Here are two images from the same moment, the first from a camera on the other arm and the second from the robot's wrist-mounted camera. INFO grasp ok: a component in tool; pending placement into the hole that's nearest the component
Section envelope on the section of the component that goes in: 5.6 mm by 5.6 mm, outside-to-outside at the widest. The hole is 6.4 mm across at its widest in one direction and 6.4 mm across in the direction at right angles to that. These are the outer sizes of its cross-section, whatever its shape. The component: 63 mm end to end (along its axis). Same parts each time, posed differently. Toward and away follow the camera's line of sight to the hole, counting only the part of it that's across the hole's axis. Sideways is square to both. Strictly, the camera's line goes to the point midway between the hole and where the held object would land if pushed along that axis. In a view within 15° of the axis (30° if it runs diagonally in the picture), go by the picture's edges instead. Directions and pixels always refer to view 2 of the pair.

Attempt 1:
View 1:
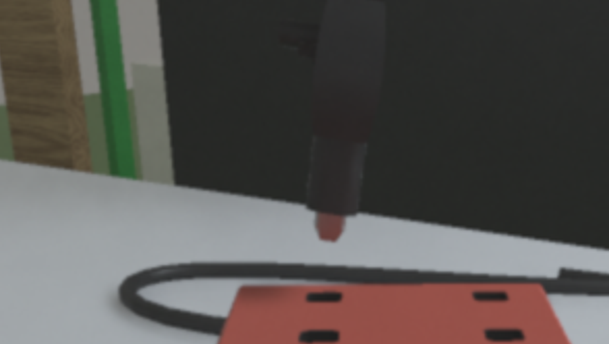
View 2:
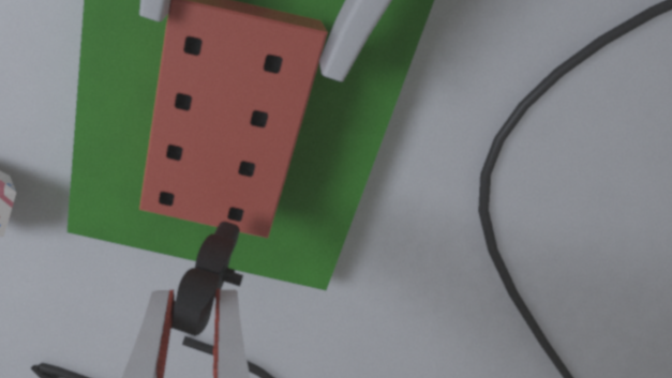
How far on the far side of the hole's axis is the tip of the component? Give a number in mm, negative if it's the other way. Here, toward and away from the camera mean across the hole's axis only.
1.1
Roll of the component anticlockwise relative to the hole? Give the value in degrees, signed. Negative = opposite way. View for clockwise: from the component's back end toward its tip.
0.3
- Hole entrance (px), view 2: (235, 214)
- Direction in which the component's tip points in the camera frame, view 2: [0.26, -0.47, 0.84]
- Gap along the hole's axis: 10.5 mm

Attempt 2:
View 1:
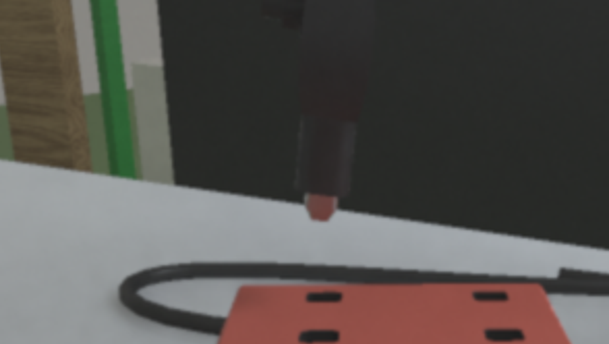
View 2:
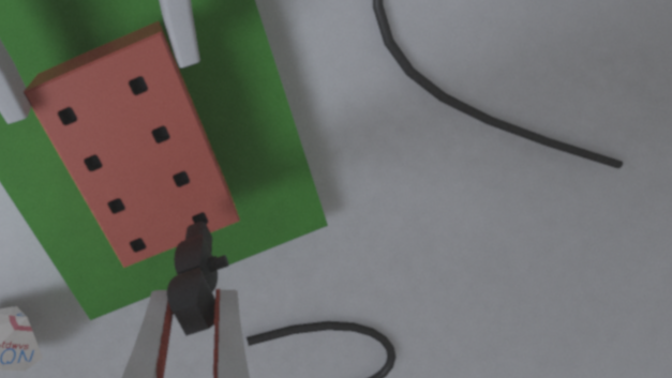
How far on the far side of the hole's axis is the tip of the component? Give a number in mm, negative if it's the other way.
-4.3
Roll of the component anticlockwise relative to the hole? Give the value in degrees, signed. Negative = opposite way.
1.0
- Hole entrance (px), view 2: (200, 219)
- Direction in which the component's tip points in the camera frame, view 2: [0.02, -0.46, 0.89]
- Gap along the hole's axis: 15.6 mm

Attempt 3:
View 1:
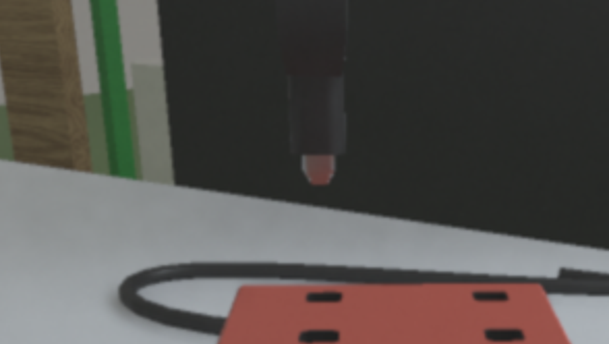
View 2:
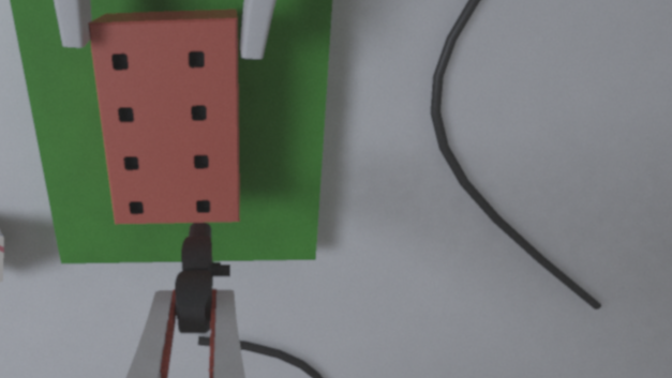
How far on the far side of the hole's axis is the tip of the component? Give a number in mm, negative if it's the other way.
0.0
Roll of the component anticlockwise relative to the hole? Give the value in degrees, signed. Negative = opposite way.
0.0
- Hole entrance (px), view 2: (203, 206)
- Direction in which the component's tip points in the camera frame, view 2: [0.02, -0.46, 0.89]
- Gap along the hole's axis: 21.1 mm

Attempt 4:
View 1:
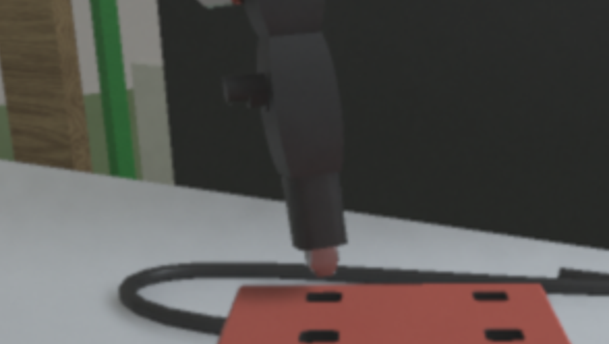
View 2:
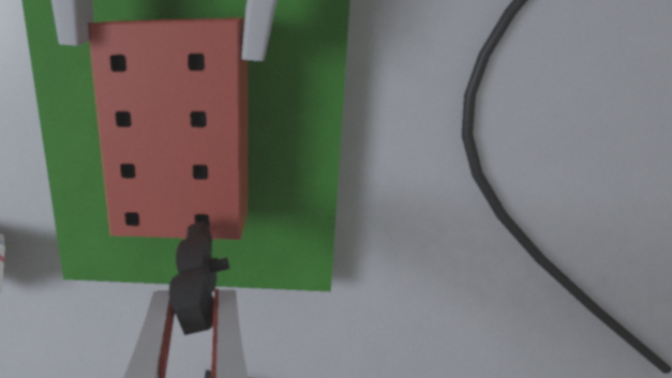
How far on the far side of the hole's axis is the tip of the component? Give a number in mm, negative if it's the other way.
1.6
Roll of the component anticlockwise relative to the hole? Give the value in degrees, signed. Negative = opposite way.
15.1
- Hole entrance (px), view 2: (202, 221)
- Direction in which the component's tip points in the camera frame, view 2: [0.02, -0.46, 0.89]
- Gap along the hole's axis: 3.8 mm

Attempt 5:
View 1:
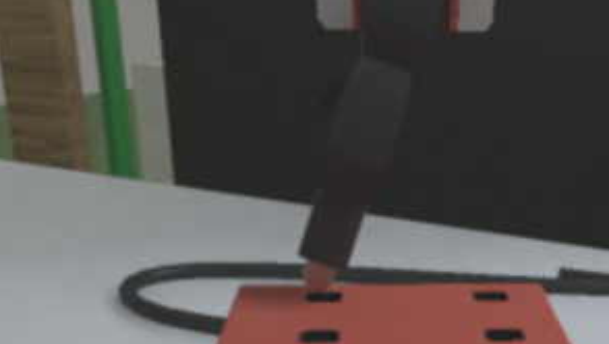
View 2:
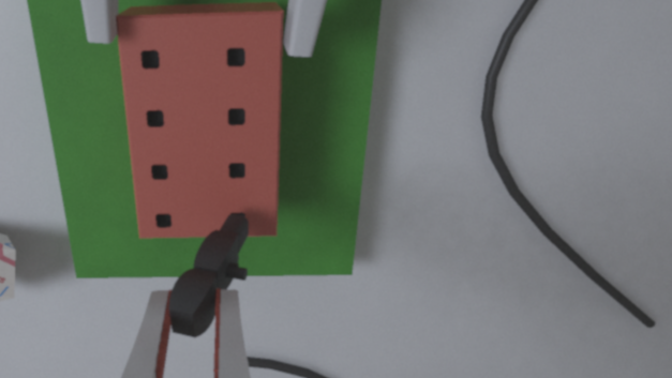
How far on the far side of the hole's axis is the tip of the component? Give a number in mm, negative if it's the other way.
-1.3
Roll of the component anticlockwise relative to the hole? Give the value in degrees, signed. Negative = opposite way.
0.2
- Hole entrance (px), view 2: (237, 219)
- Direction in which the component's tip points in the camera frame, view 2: [0.35, -0.55, 0.76]
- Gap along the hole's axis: 1.9 mm
